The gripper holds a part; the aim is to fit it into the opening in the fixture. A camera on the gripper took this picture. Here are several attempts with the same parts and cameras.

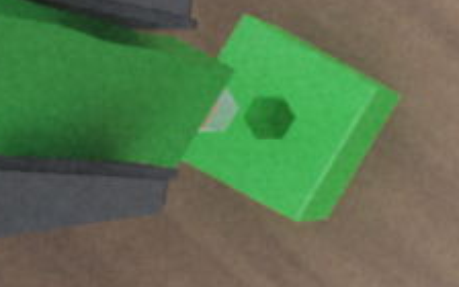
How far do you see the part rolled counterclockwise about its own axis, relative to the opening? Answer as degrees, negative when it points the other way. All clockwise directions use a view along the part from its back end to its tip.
0

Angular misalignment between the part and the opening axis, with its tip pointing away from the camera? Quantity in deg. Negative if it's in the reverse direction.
0

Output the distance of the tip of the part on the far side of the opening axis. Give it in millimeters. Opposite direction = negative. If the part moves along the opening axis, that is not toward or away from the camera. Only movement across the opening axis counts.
0

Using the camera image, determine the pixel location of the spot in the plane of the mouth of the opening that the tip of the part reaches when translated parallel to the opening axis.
(269, 118)

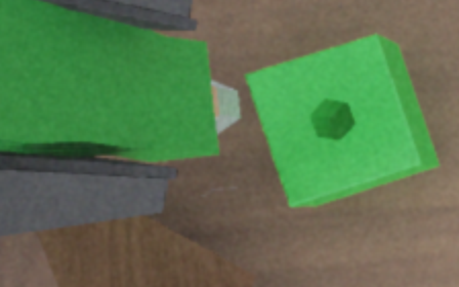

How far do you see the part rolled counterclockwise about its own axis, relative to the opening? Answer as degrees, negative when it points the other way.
-12

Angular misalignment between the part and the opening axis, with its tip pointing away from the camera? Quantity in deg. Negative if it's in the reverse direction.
-1

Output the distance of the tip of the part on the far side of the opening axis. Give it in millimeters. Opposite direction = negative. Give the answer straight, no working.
2

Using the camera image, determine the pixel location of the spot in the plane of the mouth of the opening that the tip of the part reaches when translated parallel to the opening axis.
(317, 124)

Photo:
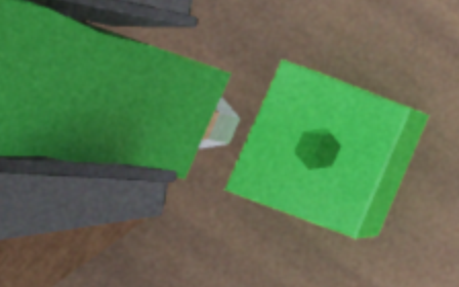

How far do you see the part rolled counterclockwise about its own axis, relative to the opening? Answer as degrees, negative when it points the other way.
1

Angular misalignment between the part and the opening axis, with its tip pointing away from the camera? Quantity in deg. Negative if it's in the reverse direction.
-2

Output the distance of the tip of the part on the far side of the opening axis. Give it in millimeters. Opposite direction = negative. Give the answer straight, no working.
1

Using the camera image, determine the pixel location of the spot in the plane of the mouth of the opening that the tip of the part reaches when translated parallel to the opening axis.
(311, 138)

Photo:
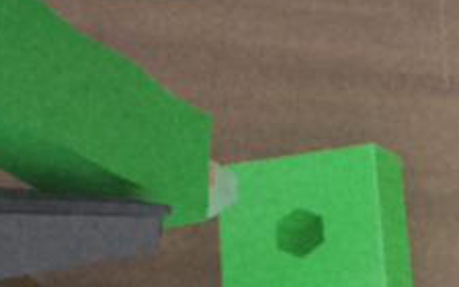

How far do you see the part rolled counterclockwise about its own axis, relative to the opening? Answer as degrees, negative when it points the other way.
1

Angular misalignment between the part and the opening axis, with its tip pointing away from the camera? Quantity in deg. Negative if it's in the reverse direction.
-4

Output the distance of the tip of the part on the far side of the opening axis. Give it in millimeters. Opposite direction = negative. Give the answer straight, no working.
6

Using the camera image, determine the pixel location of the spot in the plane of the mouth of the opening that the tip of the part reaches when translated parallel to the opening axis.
(259, 205)

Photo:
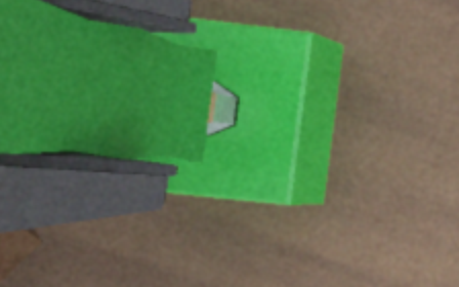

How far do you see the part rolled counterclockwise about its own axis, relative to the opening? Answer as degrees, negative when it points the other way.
0

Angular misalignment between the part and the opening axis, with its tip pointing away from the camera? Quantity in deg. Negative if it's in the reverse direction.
0

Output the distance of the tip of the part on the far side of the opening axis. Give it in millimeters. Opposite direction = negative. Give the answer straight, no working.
0

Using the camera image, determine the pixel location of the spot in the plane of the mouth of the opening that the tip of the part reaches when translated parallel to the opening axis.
(212, 108)

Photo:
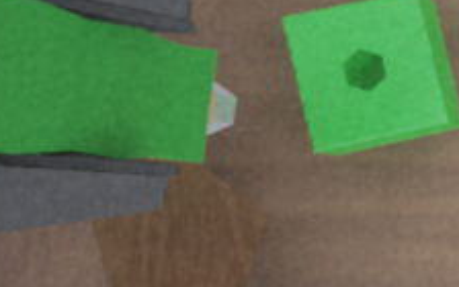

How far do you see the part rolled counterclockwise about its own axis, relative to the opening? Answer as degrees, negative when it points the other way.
-20

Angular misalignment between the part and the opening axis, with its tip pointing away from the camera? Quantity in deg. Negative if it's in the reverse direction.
0

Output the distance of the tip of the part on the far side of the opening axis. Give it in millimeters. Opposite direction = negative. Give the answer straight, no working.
5

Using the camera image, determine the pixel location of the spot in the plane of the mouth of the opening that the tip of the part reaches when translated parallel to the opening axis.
(315, 125)

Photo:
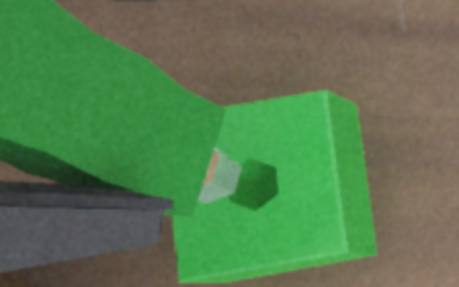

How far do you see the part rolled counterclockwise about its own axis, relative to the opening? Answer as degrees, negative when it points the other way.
-16

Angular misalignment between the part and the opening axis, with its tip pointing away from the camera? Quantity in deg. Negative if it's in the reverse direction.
-5

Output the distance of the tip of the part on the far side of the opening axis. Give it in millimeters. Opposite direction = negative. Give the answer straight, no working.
1

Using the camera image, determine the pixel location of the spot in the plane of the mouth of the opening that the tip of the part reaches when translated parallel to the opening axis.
(240, 183)

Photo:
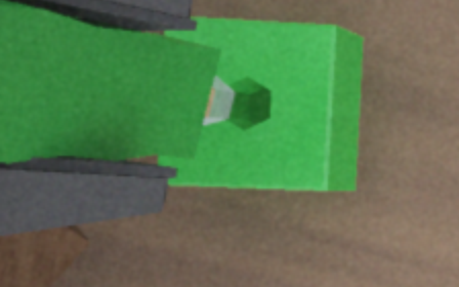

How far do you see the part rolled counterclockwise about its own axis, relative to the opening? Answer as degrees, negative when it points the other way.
-11

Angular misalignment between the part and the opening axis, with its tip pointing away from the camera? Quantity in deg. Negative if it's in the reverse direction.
1

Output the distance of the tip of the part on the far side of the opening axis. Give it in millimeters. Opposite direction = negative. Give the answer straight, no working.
2

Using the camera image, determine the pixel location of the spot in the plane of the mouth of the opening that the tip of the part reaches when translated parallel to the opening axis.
(229, 103)
